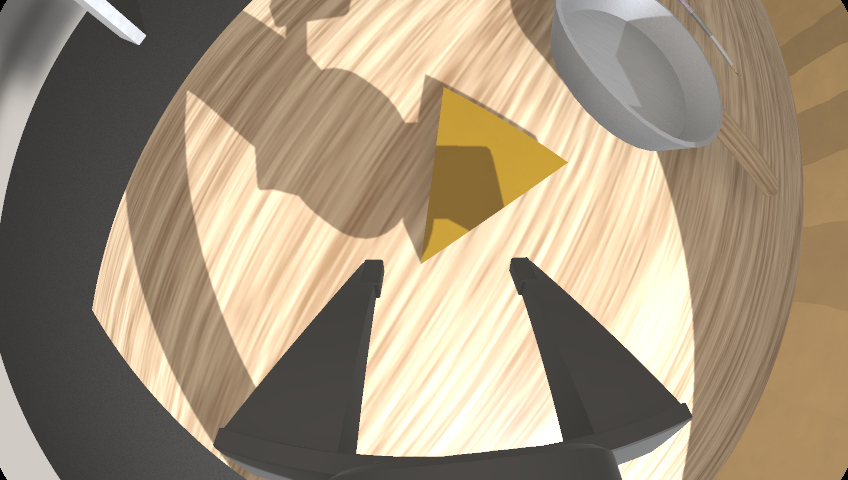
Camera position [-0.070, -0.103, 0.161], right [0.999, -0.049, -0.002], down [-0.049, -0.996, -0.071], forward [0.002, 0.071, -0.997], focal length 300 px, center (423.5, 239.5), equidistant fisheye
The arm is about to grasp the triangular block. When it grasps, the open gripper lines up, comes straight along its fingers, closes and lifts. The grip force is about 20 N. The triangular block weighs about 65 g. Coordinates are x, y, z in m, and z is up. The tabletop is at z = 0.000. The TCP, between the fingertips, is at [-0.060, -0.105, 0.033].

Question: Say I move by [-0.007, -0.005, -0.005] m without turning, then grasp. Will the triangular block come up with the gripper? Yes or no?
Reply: No

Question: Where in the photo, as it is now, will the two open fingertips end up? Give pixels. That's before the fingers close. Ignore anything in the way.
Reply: [371, 278] and [492, 276]

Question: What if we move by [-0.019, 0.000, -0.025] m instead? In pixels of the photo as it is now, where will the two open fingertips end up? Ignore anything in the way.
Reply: [353, 267] and [459, 266]

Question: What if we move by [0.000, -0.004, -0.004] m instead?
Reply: [385, 274] and [507, 272]
